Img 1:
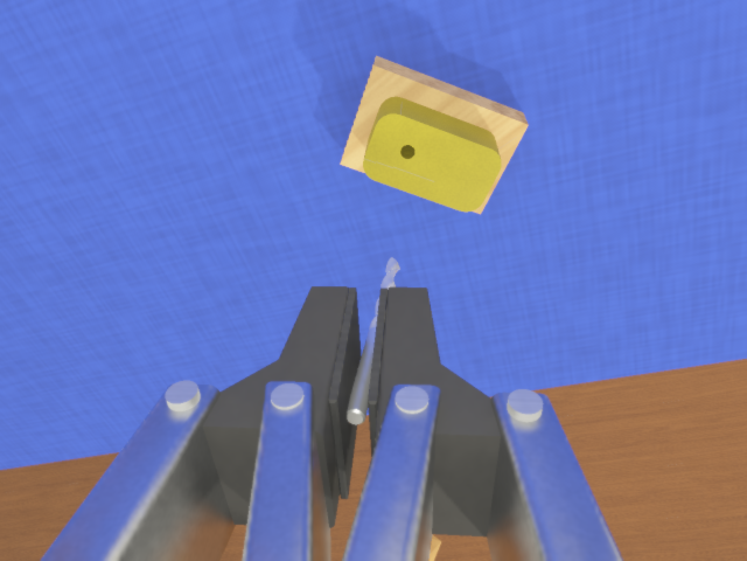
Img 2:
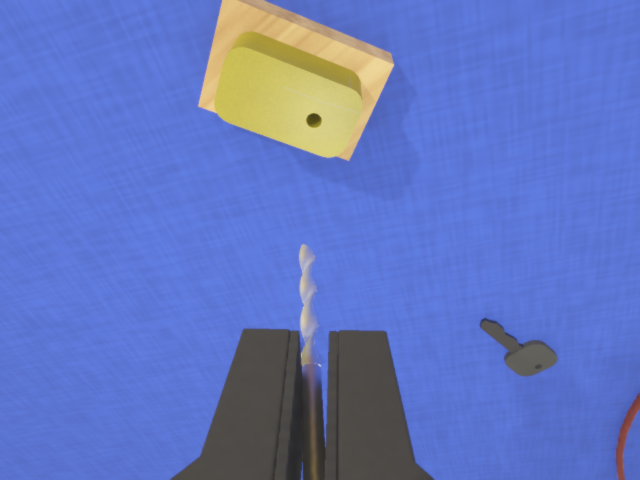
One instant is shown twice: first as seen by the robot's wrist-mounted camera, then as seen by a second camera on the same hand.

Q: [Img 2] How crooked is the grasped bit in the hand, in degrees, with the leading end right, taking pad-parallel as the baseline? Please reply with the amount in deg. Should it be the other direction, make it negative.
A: -4
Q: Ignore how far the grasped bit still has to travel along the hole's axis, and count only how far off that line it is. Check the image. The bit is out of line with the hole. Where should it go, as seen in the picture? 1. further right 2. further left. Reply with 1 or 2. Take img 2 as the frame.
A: 2
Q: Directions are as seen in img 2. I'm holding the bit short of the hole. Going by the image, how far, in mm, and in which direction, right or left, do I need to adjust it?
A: 1.5 mm, left
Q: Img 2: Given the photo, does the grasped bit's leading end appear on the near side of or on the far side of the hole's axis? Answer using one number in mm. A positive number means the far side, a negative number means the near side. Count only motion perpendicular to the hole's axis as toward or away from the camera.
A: -0.5
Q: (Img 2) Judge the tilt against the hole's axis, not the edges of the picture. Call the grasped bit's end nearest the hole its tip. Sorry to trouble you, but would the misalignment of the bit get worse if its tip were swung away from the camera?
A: No
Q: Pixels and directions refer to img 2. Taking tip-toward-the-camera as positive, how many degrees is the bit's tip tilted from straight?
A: 4 degrees
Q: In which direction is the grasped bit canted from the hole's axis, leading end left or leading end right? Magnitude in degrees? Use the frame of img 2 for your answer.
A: 5 degrees left
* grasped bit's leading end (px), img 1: (394, 262)
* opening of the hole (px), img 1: (407, 152)
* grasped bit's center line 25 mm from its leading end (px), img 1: (379, 321)
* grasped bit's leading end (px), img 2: (306, 249)
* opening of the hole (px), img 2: (313, 120)
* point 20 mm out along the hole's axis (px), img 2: (310, 149)
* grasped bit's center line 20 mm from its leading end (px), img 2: (309, 324)
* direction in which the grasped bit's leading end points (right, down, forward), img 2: [-0.04, -0.68, 0.73]
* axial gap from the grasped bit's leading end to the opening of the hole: 67.0 mm
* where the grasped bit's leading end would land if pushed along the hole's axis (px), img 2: (318, 119)
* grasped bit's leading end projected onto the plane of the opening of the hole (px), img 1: (403, 153)
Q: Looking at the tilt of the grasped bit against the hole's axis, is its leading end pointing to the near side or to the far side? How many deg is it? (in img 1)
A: 4 degrees to the far side
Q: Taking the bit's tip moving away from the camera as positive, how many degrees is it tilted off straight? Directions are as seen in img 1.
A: 4°
